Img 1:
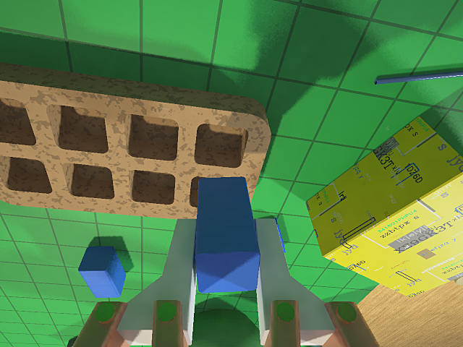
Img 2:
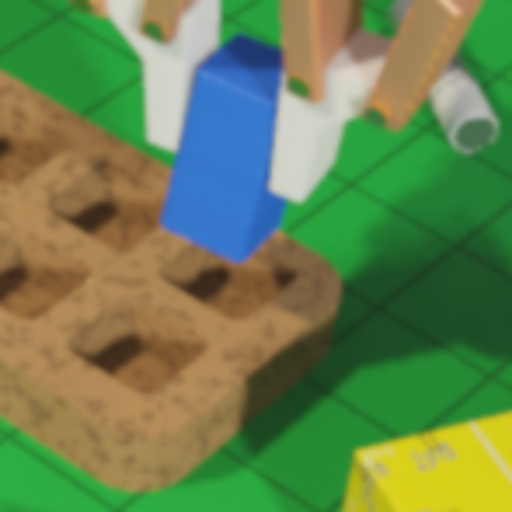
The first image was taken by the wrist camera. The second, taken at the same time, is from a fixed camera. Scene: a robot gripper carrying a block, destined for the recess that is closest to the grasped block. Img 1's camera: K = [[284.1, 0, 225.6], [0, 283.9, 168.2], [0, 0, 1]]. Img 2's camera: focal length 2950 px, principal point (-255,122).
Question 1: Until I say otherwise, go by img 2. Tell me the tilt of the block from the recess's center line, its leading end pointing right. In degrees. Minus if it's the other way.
-4
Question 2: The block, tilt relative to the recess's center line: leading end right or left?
left
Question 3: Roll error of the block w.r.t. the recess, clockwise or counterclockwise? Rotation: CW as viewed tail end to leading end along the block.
counterclockwise
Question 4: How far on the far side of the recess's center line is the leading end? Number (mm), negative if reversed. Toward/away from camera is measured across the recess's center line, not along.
-8.8
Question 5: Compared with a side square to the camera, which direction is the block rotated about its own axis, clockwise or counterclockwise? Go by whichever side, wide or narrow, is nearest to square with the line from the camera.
clockwise
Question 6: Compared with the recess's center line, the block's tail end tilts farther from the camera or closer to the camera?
farther
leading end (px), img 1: (222,195)
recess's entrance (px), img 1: (220,147)
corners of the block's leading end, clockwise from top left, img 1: (198,177), (246,175), (244,211), (200,213)
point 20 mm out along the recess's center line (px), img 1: (220,178)
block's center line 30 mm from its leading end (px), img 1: (226,256)
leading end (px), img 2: (220,224)
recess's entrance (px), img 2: (227,273)
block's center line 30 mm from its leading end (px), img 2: (252,96)
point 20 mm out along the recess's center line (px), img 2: (240,196)
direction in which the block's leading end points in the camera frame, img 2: [-0.11, 0.82, 0.57]
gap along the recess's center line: 19.7 mm
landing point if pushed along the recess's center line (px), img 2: (208,300)
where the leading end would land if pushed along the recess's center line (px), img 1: (221,163)
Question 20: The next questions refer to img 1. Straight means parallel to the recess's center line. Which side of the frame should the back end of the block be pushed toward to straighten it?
Left
